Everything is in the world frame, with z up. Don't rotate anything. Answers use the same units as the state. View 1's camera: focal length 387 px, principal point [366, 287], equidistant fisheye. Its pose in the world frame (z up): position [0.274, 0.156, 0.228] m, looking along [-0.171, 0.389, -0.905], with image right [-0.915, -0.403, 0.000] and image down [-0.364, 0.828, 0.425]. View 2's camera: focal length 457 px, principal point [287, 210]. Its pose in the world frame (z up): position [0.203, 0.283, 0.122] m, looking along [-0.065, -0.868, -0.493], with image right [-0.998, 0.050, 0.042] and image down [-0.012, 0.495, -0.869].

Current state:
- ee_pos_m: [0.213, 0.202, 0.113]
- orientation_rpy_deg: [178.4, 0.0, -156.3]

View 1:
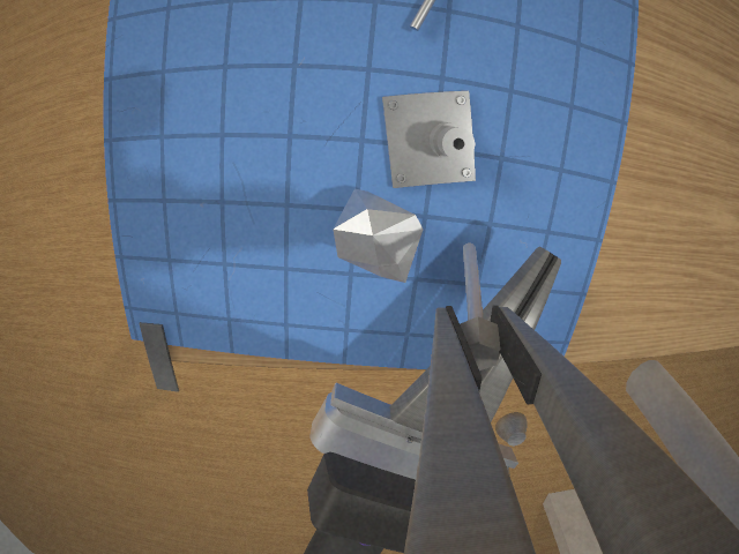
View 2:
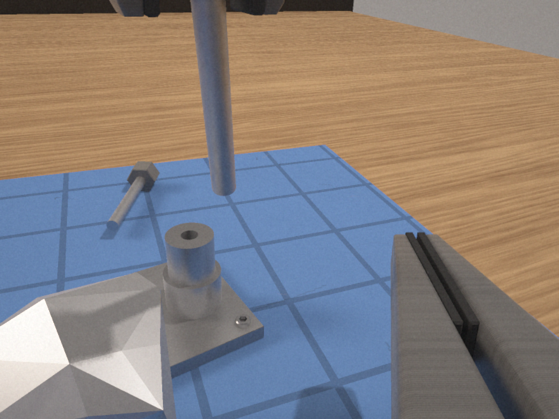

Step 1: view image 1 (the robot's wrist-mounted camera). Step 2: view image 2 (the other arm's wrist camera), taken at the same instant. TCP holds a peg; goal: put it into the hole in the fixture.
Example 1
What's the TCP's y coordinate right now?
0.202 m

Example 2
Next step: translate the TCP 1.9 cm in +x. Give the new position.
[0.232, 0.202, 0.113]

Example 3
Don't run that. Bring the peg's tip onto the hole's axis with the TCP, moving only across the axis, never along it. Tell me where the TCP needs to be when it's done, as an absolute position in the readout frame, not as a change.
[0.229, 0.163, 0.113]
